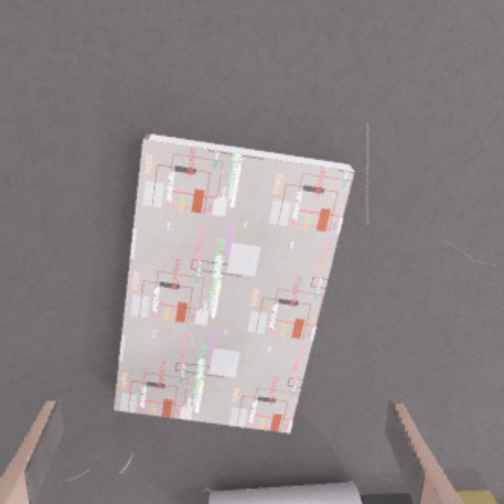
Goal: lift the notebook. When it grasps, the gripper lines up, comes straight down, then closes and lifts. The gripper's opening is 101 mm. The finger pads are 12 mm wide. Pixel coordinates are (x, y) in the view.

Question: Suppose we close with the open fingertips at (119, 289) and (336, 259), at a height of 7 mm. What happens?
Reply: It's held firmly, and lifts cleanly.
